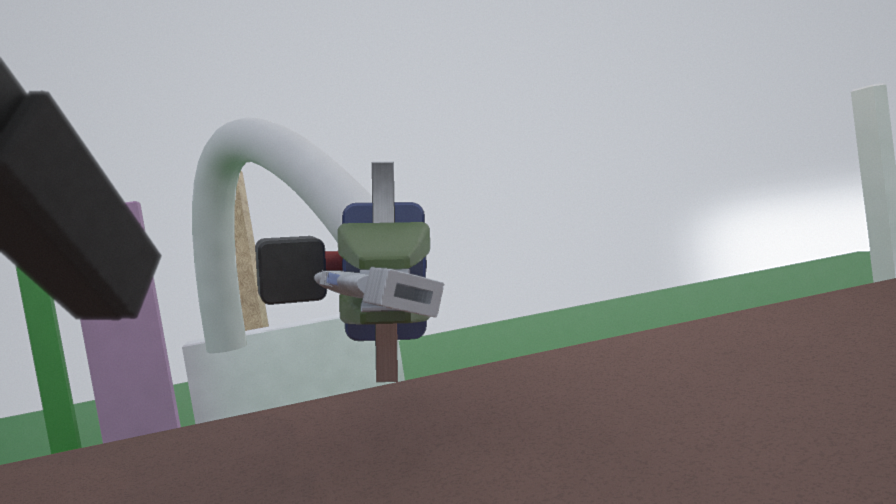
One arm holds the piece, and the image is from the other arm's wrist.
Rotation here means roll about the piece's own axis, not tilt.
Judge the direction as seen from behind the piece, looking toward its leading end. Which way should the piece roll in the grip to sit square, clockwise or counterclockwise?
Clockwise
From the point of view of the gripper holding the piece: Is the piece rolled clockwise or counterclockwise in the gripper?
Counterclockwise
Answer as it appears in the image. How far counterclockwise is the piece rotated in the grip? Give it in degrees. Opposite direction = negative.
-16
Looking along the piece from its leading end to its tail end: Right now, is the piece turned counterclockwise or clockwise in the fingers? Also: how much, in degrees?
Clockwise, 16°
